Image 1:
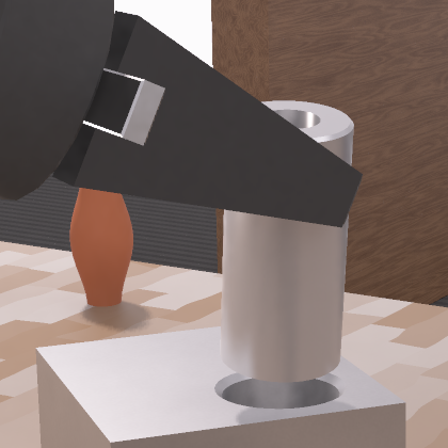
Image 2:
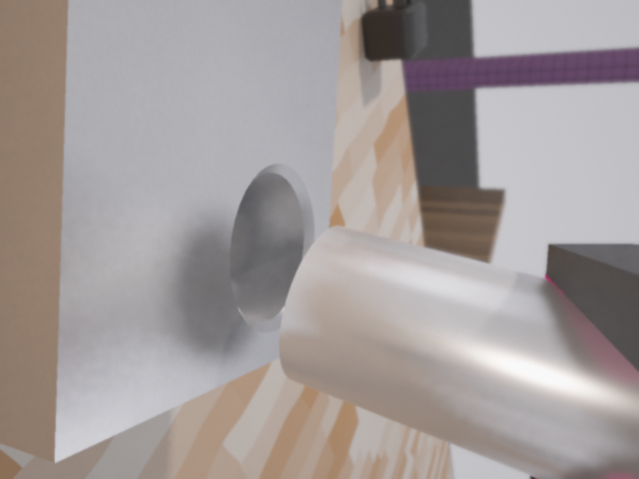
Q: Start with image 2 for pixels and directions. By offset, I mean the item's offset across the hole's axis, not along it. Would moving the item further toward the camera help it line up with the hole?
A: No

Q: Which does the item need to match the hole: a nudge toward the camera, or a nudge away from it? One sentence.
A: It needs a nudge away from the camera.

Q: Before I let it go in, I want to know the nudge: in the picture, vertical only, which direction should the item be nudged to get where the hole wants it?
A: Up

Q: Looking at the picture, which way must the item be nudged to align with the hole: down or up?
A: Up

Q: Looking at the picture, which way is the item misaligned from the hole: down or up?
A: Down

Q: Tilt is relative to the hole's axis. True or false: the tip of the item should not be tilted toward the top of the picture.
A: True

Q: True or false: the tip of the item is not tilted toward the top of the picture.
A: False
